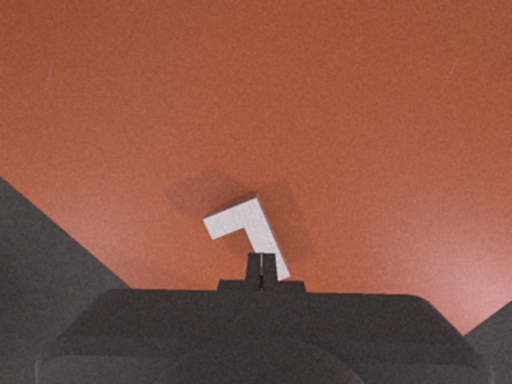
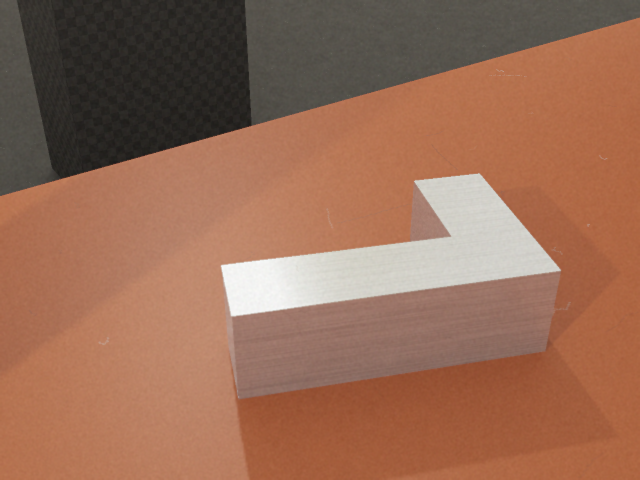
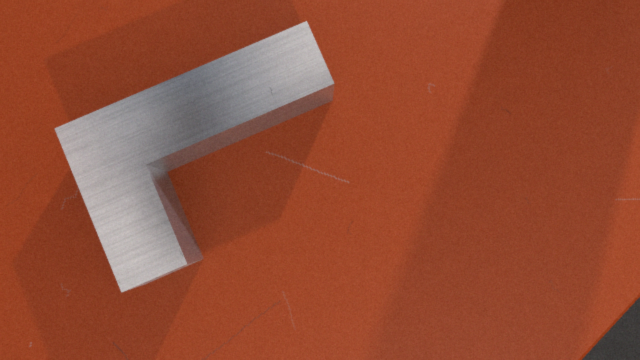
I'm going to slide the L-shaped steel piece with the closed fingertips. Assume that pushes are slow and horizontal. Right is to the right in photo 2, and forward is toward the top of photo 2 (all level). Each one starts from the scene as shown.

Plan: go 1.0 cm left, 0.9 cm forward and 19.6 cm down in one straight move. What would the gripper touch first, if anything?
The L-shaped steel piece

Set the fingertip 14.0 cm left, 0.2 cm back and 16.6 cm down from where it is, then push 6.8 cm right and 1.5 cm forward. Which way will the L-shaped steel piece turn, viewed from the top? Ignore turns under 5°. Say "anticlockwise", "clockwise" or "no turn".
no turn

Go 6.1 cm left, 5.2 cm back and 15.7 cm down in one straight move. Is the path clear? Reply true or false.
true

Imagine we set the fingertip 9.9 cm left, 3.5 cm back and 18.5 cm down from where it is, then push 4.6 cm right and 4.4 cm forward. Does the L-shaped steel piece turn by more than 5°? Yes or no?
Yes

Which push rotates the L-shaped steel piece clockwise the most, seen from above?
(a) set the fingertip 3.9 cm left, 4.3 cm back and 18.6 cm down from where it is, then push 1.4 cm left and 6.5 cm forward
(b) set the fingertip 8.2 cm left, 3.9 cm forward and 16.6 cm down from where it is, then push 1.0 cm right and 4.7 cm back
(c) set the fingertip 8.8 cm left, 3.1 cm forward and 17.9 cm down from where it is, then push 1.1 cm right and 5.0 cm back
(a)

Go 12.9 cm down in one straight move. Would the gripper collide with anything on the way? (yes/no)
no

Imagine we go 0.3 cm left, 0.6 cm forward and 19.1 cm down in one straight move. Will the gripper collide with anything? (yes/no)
yes

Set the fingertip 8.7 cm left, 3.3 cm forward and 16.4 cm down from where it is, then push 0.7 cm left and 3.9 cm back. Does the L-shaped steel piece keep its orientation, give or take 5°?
No

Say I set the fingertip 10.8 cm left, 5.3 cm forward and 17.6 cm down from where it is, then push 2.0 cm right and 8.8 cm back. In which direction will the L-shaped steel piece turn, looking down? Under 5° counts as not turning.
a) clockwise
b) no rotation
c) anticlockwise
c

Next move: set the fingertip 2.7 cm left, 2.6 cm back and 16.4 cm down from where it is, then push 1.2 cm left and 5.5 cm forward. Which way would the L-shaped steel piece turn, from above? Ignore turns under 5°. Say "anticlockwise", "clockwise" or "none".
anticlockwise

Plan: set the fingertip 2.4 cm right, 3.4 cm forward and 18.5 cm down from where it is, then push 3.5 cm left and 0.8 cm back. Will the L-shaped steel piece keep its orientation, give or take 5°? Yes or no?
Yes

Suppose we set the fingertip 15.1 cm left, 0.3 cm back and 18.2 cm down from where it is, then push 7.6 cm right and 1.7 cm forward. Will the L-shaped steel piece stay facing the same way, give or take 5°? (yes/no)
yes

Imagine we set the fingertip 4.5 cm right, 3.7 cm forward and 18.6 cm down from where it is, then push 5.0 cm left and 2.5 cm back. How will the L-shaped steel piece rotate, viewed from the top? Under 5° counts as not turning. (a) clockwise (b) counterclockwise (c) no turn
a

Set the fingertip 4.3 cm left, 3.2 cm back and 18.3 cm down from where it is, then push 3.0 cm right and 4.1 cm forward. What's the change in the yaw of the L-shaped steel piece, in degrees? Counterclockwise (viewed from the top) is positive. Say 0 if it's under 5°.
15
